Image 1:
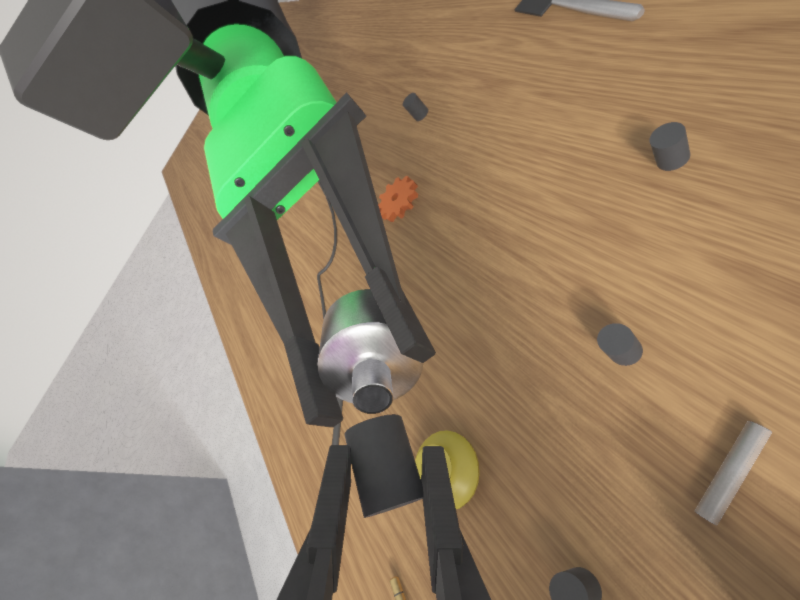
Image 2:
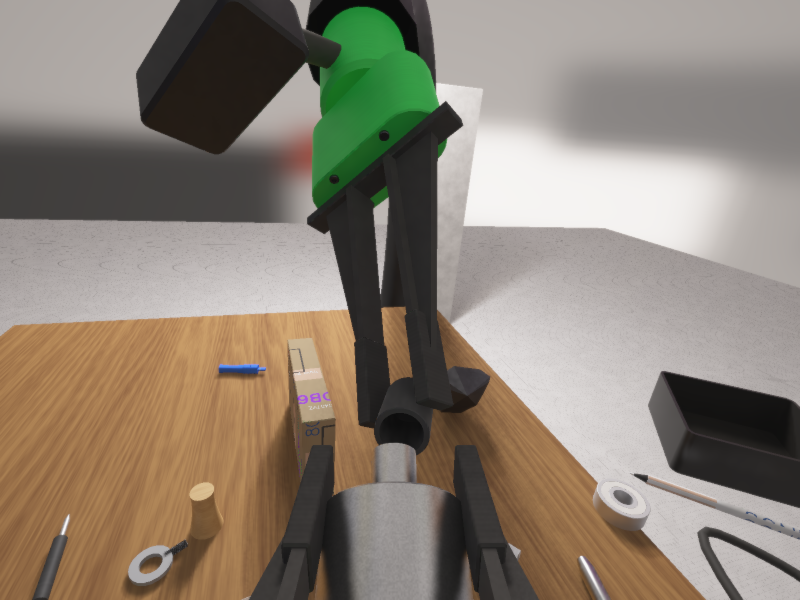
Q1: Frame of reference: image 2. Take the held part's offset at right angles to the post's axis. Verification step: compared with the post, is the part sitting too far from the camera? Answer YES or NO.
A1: YES
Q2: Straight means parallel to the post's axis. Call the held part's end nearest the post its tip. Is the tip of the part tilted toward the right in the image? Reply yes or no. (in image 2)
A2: no
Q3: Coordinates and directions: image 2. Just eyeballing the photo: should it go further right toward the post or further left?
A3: It should go further left.
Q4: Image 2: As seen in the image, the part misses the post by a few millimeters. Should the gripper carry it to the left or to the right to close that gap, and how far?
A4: To the left, 2.3 mm
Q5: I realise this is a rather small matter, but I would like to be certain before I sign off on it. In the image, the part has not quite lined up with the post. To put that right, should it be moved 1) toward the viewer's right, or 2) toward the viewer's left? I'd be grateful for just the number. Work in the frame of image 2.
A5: 2
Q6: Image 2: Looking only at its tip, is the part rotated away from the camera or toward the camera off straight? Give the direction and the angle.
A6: Toward the camera, 31°
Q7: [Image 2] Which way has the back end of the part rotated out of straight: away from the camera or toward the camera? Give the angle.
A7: Away from the camera, 31°
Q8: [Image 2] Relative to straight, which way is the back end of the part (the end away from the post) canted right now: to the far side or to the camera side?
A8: Far side
